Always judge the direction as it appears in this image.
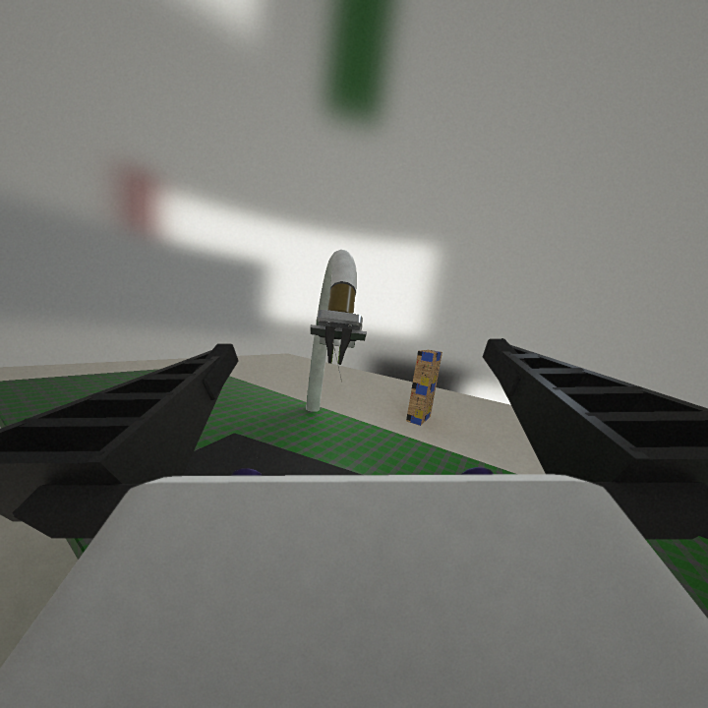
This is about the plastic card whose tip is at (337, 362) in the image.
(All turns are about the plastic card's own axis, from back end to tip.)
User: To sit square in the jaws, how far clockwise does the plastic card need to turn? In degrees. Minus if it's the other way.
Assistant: 19
